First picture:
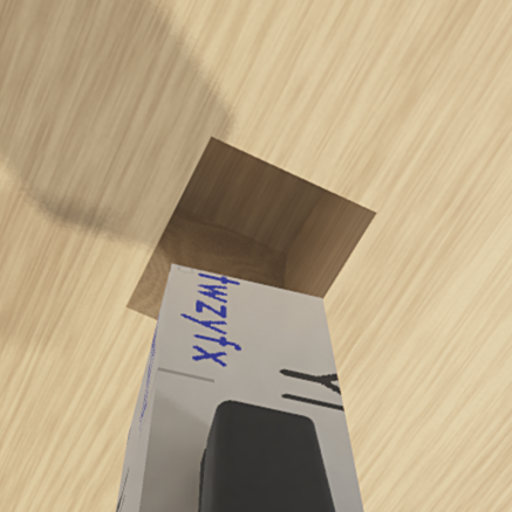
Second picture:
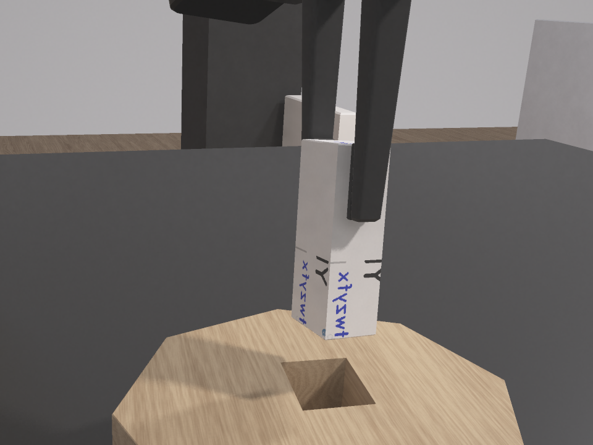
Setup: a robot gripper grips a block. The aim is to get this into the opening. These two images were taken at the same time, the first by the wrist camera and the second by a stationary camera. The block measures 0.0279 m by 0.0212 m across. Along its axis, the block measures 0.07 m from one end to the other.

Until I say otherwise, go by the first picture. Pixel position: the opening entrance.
[246, 261]
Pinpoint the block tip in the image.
[222, 366]
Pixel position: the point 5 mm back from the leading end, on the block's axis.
[222, 384]
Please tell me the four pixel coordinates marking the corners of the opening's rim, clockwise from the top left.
[211, 136], [377, 212], [277, 372], [125, 306]
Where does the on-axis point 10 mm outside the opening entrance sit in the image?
[241, 294]
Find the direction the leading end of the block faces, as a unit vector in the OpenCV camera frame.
[0.00, -0.37, 0.93]
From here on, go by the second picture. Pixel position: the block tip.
[332, 326]
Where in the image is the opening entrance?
[326, 382]
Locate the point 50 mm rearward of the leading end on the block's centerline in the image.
[341, 195]
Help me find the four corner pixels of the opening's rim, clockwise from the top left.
[280, 362], [346, 357], [376, 403], [302, 410]
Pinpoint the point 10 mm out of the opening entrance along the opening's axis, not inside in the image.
[328, 359]
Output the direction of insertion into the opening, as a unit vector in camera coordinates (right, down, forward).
[-0.06, 0.95, 0.30]
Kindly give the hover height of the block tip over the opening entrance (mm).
25.5 mm
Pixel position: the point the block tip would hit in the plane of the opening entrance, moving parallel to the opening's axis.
[326, 385]
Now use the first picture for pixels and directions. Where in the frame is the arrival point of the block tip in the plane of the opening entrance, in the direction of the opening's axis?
[237, 272]
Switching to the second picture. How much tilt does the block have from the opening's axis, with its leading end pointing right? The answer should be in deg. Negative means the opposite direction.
1
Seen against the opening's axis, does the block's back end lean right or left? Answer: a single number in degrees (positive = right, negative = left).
-1
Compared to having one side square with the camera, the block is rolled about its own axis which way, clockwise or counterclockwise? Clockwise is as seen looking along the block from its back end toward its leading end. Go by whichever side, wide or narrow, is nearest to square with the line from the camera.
counterclockwise
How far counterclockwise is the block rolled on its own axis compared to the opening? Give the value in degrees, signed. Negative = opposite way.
11
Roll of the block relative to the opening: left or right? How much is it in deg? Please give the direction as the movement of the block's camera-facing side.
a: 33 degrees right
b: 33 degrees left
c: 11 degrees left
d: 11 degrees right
d
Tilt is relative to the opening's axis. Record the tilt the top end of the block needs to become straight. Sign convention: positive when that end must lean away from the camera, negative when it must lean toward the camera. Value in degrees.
-8°
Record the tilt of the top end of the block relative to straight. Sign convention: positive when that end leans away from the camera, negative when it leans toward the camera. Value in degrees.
8°
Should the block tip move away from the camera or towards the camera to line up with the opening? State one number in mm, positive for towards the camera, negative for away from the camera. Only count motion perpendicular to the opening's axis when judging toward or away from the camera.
-2.5
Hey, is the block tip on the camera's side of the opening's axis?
yes
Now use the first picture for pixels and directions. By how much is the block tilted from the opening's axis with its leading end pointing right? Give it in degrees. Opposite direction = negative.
-4
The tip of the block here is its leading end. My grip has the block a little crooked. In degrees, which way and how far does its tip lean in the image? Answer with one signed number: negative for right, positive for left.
4°
